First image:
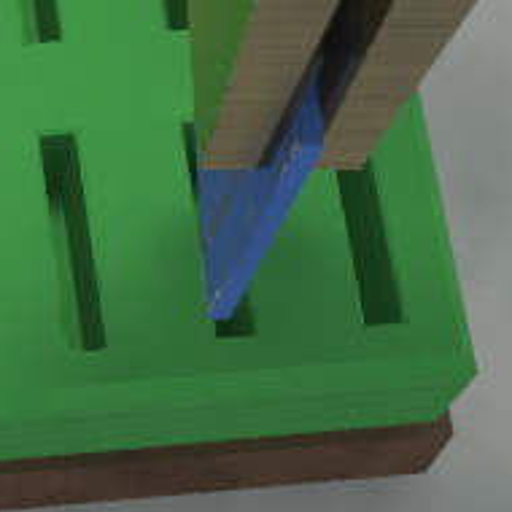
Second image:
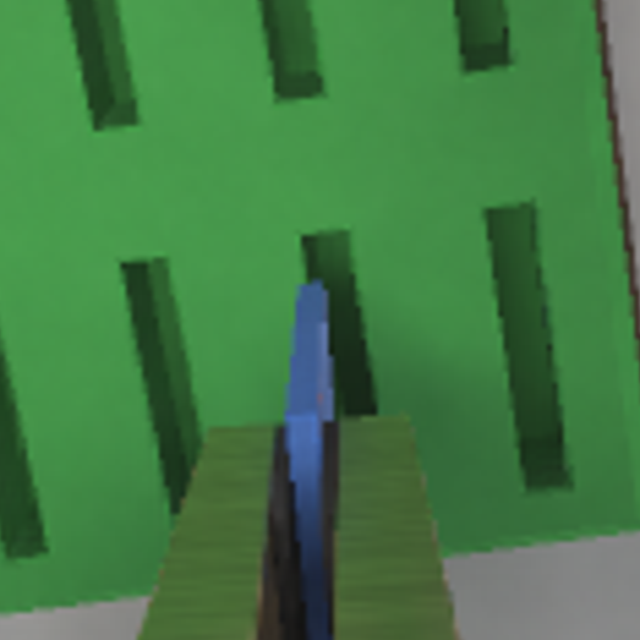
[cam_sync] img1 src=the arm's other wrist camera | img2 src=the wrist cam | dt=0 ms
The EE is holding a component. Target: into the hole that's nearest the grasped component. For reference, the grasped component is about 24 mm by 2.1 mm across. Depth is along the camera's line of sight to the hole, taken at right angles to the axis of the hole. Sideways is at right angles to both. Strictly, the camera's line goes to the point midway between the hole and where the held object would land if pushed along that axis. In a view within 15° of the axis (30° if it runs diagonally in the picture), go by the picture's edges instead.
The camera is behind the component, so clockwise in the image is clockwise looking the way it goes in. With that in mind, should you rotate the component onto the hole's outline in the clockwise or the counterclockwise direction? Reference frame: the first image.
Rotate it in the counterclockwise direction.

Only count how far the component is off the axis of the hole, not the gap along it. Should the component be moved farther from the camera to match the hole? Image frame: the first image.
Yes

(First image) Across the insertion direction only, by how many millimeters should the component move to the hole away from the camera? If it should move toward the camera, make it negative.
+2.4 mm

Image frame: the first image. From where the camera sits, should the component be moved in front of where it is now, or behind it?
behind

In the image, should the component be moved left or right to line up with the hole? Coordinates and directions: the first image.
Right

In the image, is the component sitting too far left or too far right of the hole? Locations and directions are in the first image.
Left

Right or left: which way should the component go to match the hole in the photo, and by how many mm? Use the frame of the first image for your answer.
Right, 1.2 mm
